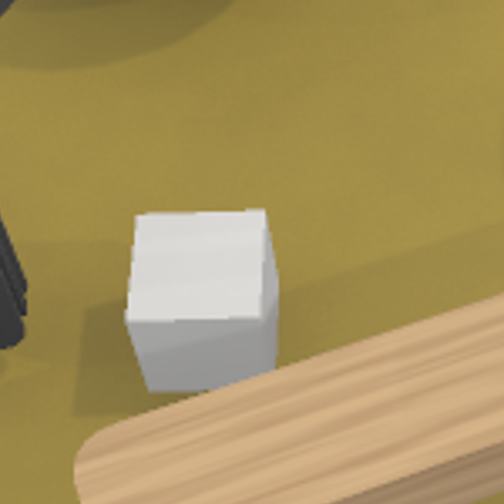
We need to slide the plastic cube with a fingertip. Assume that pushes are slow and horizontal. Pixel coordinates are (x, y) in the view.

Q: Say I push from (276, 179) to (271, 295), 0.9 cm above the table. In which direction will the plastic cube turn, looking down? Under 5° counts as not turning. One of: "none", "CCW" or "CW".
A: CW
